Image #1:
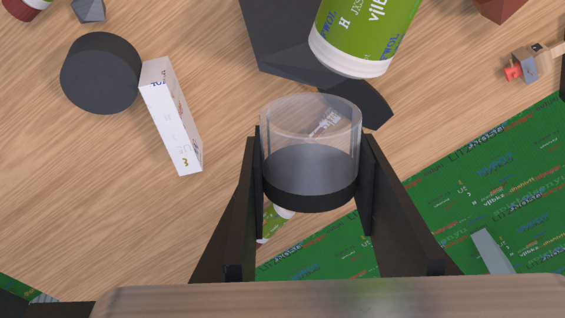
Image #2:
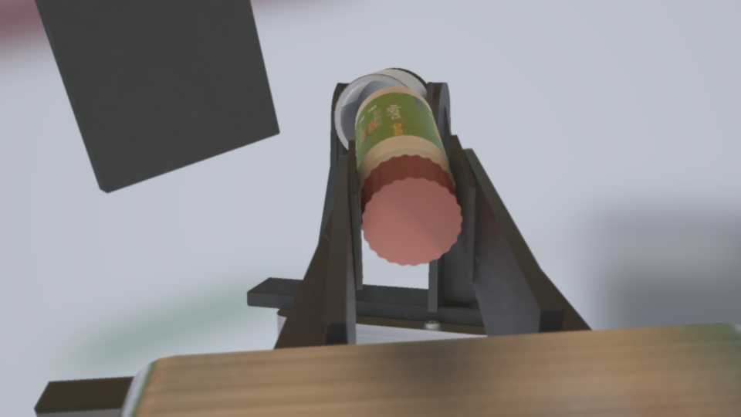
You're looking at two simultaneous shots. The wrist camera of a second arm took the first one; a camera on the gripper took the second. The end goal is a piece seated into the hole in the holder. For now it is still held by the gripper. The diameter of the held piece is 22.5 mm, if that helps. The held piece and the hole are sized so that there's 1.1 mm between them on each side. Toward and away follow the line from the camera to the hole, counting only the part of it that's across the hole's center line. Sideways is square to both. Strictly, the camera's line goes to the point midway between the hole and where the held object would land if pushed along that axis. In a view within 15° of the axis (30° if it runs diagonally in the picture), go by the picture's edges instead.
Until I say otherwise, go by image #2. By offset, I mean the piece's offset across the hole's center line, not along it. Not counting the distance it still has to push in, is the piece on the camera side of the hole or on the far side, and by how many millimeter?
On the camera side, 9.1 mm.
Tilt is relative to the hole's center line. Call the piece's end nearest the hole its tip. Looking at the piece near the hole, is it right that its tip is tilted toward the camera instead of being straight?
No
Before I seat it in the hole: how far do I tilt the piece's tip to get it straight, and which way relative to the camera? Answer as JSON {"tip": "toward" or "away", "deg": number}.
{"tip": "toward", "deg": 9}
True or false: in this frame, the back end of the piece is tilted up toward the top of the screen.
False
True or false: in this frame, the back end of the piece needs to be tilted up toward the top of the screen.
True
